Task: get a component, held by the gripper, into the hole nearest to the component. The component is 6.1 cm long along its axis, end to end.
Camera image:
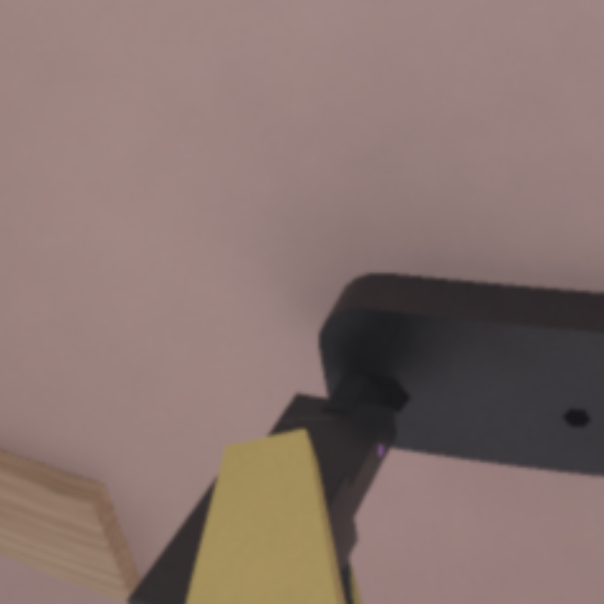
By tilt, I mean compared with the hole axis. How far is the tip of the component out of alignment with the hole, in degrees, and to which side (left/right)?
3 degrees, right

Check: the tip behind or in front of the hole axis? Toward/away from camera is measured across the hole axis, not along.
behind

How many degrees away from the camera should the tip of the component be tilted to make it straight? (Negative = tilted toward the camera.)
-3°
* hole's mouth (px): x=383, y=393
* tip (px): x=359, y=391
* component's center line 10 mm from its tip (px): x=334, y=433
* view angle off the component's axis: 45°

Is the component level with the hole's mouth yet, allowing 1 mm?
yes
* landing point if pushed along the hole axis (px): x=360, y=389
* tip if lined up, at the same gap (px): x=383, y=395
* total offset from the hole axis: 0.004 m
